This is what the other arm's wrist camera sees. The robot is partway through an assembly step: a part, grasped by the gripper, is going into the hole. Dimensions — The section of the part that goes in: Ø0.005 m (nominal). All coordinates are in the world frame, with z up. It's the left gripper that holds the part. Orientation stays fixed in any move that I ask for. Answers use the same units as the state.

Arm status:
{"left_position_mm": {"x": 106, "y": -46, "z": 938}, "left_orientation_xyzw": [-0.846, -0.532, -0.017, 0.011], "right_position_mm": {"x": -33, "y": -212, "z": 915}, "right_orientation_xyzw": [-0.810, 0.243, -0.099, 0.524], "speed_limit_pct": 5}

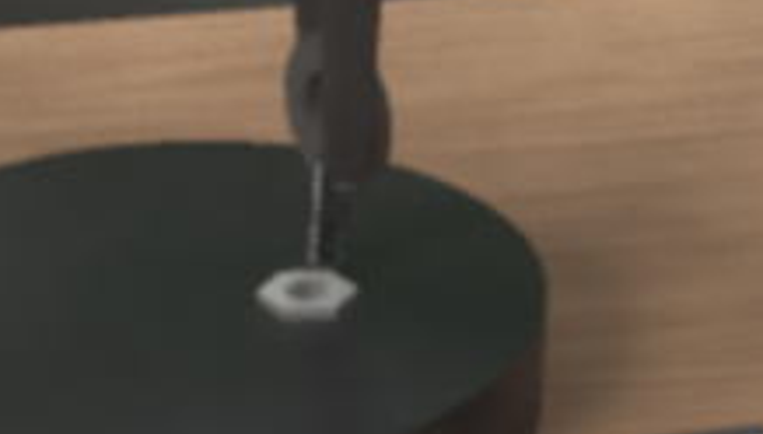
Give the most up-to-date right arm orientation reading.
[-0.810, 0.243, -0.099, 0.524]

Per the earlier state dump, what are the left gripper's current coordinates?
{"x": 106, "y": -46, "z": 938}

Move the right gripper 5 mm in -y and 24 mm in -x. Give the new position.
{"x": -57, "y": -217, "z": 915}
